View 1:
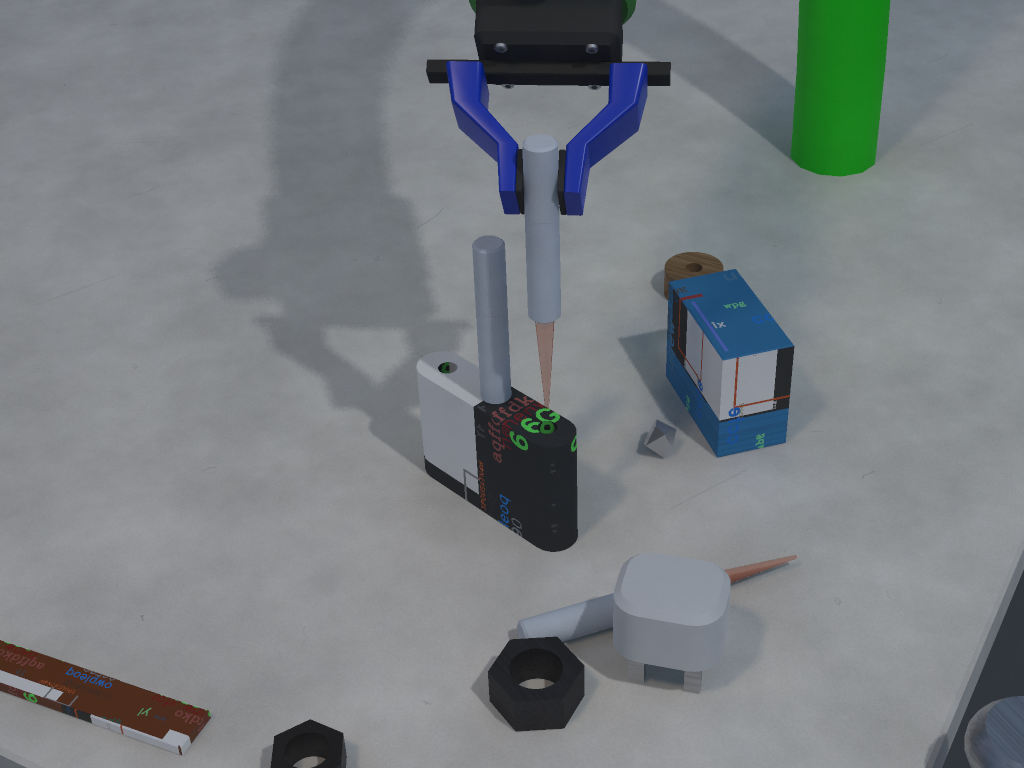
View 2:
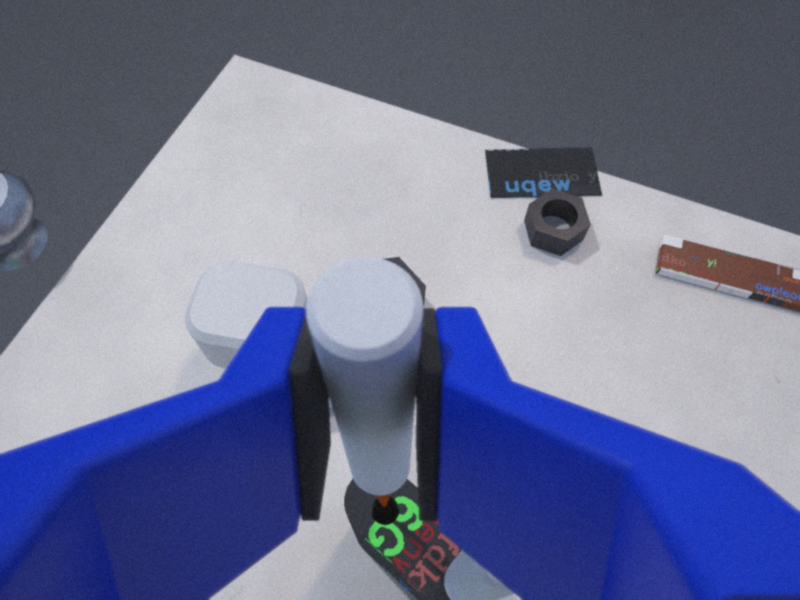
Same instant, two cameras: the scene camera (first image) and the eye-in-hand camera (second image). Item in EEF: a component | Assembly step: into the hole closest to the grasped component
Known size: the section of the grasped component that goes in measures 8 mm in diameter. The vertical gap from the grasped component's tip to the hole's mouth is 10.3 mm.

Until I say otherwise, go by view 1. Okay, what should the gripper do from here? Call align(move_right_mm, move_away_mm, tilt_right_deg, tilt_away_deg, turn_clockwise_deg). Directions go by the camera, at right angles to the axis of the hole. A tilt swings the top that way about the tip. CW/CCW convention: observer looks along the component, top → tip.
align(-0.1, 0.2, 0, 0, 0)
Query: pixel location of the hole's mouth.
[547, 427]
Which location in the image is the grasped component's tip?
[547, 407]
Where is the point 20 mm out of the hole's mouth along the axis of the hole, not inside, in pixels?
[546, 388]
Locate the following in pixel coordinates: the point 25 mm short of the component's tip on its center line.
[545, 358]
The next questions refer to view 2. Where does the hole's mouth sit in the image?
[385, 510]
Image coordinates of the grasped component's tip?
[384, 503]
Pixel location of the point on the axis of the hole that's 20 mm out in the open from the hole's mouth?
[384, 497]
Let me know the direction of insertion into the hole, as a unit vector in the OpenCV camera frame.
[0.00, 0.46, 0.89]
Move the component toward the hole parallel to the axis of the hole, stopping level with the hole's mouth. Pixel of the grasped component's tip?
[384, 509]
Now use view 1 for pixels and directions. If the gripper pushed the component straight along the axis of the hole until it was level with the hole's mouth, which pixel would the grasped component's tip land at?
[547, 427]
